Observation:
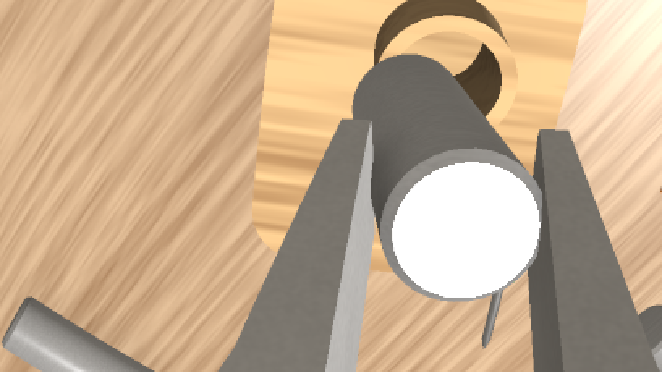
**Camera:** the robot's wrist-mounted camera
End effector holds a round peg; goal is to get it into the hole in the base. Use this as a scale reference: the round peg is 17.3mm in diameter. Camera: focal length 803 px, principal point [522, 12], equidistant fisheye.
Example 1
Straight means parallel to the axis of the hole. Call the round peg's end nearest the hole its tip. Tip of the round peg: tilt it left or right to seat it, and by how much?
Right by 5.9°

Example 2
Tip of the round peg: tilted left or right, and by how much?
Left by 5.9°

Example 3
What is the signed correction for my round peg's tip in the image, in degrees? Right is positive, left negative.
5.9°

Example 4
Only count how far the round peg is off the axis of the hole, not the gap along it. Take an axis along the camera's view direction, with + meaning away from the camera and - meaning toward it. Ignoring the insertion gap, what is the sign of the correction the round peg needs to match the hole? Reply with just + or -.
-

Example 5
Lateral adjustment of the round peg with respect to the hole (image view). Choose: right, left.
Right

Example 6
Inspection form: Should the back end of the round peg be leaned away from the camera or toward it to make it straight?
The back end should be leaned 8.8° away from the camera.

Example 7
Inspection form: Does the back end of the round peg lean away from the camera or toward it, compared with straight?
The back end leans 8.8° toward the camera.

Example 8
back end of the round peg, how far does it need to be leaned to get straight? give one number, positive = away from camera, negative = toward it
+8.8°
